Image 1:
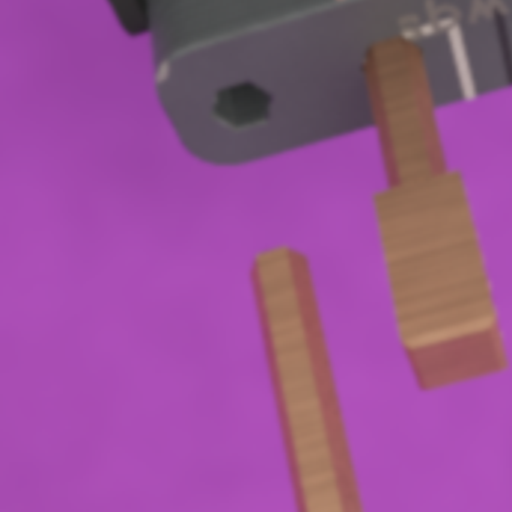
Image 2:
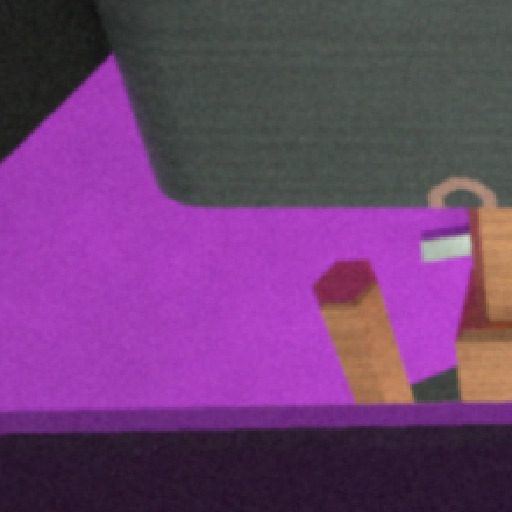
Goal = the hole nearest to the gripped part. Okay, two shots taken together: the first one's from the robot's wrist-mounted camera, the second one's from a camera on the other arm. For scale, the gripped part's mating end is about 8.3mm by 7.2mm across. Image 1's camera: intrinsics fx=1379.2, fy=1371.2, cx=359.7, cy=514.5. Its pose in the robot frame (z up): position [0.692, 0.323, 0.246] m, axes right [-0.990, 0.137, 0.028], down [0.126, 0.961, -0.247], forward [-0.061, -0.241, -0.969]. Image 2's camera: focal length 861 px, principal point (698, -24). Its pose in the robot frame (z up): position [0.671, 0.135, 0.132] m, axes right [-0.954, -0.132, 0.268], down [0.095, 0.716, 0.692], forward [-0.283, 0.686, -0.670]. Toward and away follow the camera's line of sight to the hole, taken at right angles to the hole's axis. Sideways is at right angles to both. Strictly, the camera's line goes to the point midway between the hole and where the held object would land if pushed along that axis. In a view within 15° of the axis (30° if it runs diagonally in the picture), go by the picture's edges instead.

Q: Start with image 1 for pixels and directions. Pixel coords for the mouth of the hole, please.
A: (242, 106)
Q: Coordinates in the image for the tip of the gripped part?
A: (277, 260)
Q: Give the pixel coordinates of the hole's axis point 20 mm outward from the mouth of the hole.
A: (256, 211)
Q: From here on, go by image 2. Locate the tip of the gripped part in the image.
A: (344, 281)
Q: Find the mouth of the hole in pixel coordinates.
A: (289, 127)
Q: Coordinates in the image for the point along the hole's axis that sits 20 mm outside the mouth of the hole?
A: (318, 259)
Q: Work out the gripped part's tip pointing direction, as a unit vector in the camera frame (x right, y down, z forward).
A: [0.03, -0.81, -0.58]
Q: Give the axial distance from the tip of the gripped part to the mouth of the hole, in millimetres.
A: 27.0 mm
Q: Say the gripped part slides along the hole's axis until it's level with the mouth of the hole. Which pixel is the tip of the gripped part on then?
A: (310, 111)
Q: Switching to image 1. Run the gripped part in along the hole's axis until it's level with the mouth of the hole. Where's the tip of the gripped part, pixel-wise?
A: (256, 117)
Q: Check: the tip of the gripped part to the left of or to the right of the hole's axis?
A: right
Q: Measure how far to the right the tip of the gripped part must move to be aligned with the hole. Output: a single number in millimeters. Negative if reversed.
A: -1.8
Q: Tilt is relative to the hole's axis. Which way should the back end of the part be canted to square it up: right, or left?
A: It should be canted left.
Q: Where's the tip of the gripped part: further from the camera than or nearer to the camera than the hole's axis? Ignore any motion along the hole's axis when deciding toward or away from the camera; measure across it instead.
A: further
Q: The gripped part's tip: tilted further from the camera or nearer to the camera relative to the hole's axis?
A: nearer
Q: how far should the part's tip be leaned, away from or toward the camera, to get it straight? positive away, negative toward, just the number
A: +6°
